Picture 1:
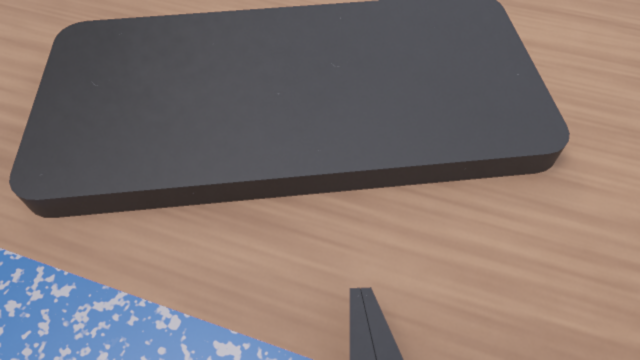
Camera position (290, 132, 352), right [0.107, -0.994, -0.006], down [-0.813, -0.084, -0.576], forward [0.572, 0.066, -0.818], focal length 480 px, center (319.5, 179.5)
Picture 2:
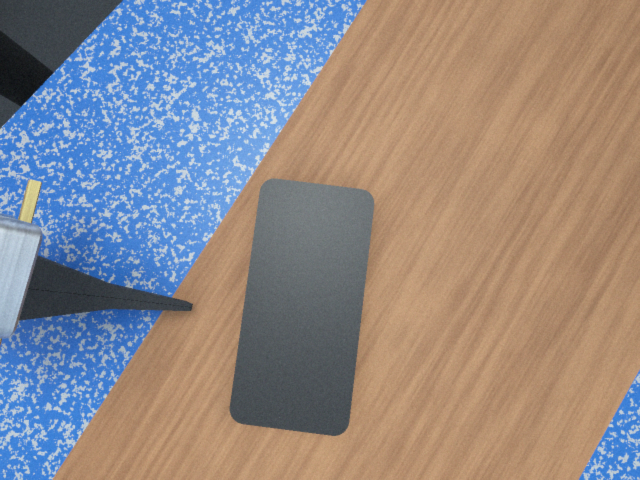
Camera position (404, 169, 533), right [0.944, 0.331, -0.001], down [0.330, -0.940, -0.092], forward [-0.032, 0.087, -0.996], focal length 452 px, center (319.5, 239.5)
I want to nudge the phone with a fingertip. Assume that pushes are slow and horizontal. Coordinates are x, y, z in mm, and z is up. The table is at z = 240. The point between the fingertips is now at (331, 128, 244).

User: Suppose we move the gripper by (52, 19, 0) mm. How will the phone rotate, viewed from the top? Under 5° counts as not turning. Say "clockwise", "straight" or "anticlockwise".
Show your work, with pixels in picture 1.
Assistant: The push goes from (359, 305) to (304, 128).
In picture 1, it goes mostly up.
The center of mass is at (291, 90).
The push's line passes through the center of mass.
Pushing up, through the center of mass, slides it with almost no turn.
Answer: straight
